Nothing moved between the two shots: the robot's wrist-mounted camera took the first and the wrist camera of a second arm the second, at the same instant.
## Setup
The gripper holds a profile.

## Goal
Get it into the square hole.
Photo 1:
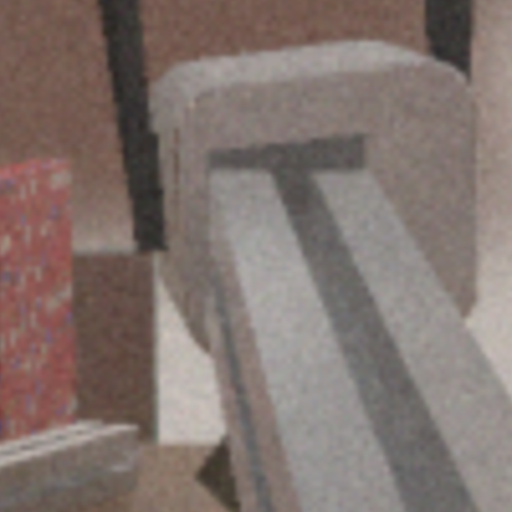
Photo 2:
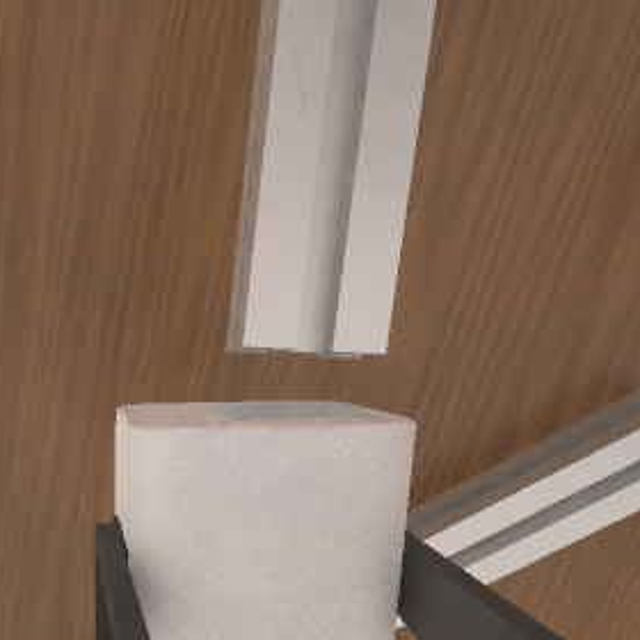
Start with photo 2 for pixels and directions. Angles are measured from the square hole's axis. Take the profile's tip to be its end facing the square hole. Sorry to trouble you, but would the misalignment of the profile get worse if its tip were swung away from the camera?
No
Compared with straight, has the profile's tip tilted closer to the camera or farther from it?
Closer to the camera.
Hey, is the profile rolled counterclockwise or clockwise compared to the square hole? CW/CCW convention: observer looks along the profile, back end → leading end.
Clockwise
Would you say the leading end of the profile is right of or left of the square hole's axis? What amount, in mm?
2 mm right
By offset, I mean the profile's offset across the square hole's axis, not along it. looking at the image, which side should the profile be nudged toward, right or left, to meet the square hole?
left
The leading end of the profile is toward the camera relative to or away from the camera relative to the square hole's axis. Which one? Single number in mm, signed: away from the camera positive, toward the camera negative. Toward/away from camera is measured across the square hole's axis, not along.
2
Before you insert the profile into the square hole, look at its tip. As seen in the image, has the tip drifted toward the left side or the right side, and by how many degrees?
The left side, 3 degrees
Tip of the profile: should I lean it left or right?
Right.
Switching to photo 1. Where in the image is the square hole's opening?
[290, 221]
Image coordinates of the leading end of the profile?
[285, 248]
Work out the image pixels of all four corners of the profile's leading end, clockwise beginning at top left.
[210, 171], [369, 170], [358, 323], [205, 323]
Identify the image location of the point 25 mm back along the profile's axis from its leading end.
[305, 302]
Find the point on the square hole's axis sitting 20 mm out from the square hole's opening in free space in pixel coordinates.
[317, 248]
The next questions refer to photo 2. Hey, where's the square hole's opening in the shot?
[284, 411]
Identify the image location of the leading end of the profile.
[298, 352]
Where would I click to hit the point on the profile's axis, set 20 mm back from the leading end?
[315, 216]
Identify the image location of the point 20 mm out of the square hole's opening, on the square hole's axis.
[292, 277]
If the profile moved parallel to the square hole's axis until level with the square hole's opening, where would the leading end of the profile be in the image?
[295, 410]
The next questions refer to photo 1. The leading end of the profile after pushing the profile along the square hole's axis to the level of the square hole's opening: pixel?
[274, 236]
